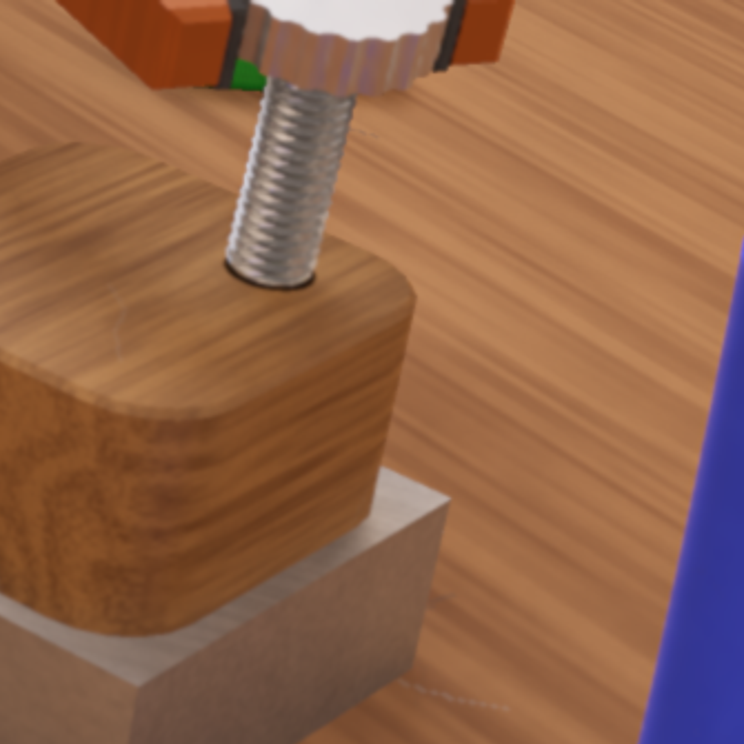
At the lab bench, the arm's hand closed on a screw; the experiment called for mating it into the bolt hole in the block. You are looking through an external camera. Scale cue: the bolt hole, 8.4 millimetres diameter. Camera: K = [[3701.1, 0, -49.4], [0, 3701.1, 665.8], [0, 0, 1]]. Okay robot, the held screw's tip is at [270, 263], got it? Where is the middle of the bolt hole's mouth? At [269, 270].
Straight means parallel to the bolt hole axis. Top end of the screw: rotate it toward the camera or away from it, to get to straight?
Away

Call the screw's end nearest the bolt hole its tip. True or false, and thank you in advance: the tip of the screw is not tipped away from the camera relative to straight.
False

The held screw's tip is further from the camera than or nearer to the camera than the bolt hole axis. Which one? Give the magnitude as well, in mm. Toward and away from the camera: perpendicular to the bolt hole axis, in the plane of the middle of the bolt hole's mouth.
Nearer, 0.1 mm

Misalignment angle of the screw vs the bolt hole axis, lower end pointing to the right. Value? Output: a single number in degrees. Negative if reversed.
-2

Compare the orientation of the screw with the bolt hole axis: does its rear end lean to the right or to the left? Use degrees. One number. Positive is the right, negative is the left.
2

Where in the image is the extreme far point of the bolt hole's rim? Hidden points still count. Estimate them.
[273, 251]

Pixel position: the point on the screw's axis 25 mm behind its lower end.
[328, 20]

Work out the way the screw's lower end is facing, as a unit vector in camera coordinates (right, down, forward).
[-0.14, 0.75, 0.65]

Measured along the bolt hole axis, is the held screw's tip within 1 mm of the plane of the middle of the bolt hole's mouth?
Yes

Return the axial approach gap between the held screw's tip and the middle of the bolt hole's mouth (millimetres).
0.7 mm

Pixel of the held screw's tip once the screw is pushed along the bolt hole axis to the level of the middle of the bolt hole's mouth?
[268, 270]
